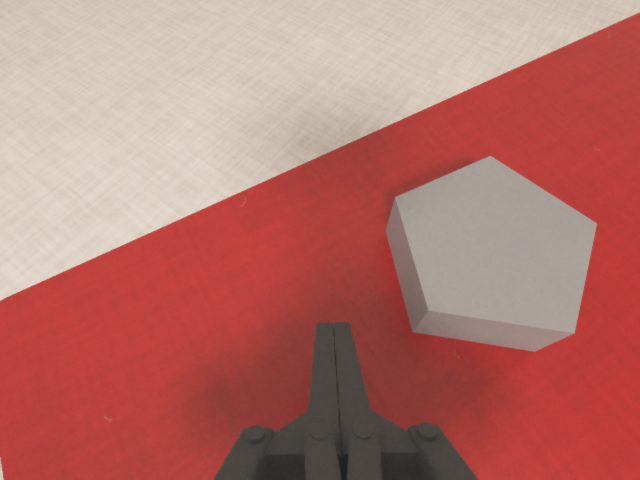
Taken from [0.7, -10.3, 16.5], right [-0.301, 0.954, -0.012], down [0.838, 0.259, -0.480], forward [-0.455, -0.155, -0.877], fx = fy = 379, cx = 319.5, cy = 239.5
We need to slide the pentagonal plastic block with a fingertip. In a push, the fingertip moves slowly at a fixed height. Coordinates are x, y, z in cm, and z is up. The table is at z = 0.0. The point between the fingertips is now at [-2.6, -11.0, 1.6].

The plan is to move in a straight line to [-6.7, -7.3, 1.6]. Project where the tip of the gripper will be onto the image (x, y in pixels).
[445, 279]

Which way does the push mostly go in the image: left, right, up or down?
right

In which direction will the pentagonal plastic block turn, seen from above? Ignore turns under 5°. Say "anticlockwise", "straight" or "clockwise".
straight

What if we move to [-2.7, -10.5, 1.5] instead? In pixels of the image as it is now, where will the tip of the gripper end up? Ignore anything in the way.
[345, 348]

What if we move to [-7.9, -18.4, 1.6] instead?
[217, 194]
